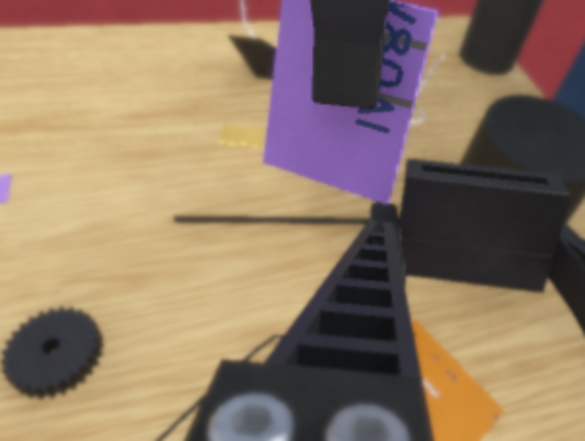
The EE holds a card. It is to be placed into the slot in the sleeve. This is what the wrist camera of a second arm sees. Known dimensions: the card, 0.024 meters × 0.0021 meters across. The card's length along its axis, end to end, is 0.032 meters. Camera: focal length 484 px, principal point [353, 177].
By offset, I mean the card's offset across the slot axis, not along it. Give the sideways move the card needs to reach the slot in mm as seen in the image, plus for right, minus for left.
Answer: +30 mm
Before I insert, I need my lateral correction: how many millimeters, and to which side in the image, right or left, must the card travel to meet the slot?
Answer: 30 mm, right
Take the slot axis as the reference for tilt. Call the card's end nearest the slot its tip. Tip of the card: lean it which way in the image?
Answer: Right
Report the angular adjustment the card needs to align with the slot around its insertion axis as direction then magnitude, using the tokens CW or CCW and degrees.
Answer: CCW 12
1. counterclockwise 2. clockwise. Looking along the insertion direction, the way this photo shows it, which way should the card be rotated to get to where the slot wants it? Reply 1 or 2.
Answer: 1
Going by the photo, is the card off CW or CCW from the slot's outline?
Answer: It's off 12° CW.
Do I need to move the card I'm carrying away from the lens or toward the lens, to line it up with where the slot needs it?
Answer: I need to move it away from the lens.
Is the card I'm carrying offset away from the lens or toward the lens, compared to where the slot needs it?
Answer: It's offset toward the lens.
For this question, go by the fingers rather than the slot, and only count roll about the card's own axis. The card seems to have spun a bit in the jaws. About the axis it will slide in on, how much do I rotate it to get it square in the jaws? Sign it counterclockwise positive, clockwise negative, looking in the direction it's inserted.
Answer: 12°
